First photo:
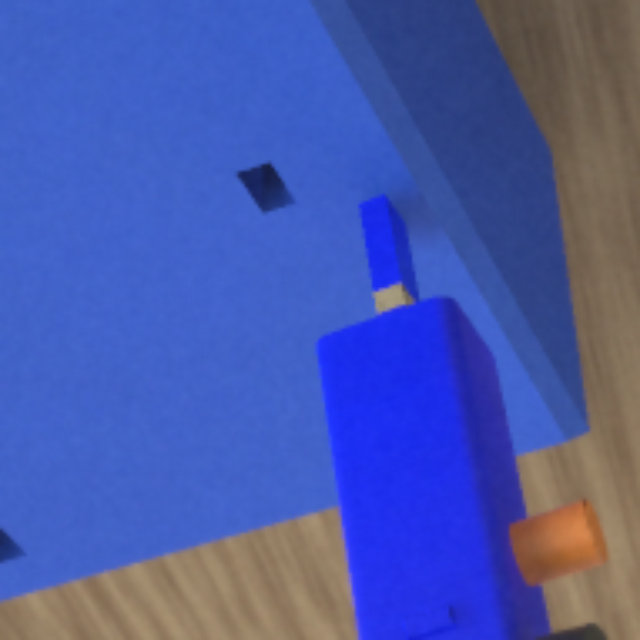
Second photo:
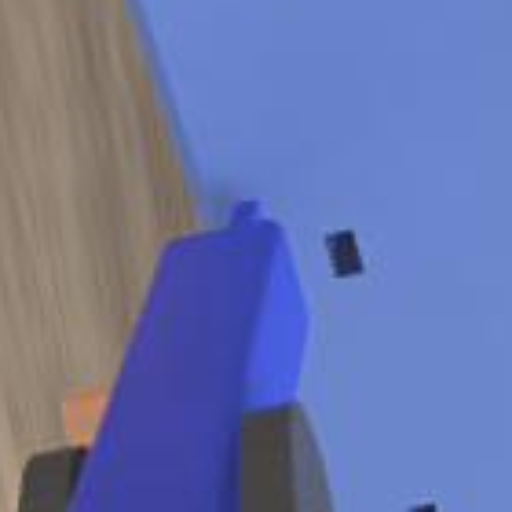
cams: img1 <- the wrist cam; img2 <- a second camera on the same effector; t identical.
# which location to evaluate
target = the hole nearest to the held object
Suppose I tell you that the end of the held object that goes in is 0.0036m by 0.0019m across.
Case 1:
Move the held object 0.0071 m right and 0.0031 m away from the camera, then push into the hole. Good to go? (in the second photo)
No. Swing the held object's back end 5° right and 6° away from the camera, pivoting on its tip. Then make that move, and slide it straight in.
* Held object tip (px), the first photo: [382, 212]
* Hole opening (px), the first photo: [266, 188]
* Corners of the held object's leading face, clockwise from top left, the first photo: [358, 202], [385, 193], [405, 222], [379, 232]
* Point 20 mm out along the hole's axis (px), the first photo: [268, 436]
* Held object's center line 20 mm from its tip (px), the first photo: [428, 474]
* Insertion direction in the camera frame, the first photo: [-0.07, -0.75, 0.66]
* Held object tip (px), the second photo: [252, 221]
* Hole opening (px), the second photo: [343, 254]
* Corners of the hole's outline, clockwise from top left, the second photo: [322, 235], [352, 228], [365, 272], [335, 279]
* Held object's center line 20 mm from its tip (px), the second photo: [220, 344]
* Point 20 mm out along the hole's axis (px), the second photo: [348, 406]
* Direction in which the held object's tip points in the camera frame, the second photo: [0.15, -0.34, 0.93]
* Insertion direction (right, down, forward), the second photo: [0.06, -0.44, 0.90]
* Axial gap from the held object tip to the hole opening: 0.0004 m
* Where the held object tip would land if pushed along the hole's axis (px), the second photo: [253, 218]
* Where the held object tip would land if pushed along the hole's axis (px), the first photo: [381, 208]
